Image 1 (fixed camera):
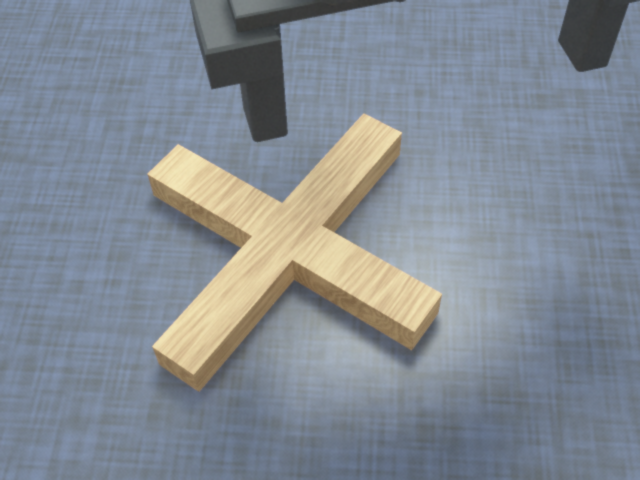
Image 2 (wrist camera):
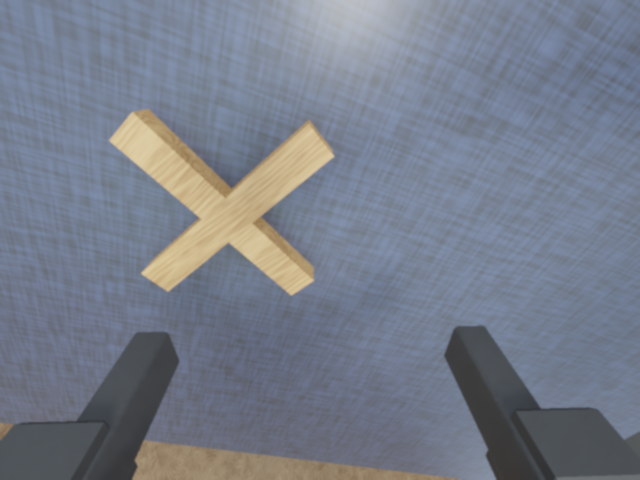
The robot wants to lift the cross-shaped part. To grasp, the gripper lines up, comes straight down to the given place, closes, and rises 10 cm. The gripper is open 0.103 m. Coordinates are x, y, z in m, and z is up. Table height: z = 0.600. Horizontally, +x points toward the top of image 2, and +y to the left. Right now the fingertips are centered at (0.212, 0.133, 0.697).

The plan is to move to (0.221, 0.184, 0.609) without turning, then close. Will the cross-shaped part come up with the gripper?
Yes.

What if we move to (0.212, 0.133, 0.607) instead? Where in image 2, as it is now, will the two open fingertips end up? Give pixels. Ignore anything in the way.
(232, 230) and (390, 228)

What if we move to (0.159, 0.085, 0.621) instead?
(308, 305) and (452, 303)

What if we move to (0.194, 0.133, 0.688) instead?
(194, 358) and (430, 353)
